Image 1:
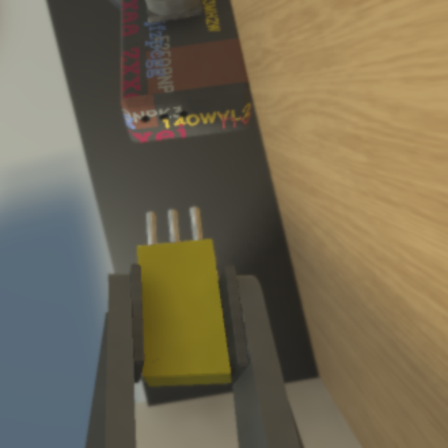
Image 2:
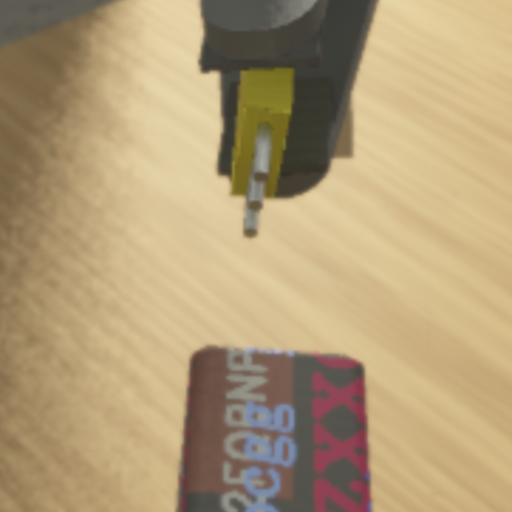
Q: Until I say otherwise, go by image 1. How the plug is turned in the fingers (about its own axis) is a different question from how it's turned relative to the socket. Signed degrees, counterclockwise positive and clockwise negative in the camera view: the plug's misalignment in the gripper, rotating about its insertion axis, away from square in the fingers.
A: 13°
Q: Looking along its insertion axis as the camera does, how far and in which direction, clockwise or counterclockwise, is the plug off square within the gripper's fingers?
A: It's 13° counterclockwise off square in the fingers.
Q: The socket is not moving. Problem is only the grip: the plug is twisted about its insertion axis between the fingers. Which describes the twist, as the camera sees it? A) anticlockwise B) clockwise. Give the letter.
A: A
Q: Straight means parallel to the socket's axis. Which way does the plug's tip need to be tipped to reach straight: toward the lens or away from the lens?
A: Away from the lens, by 2°.
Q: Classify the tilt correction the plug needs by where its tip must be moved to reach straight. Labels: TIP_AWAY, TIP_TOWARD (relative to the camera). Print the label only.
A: TIP_AWAY
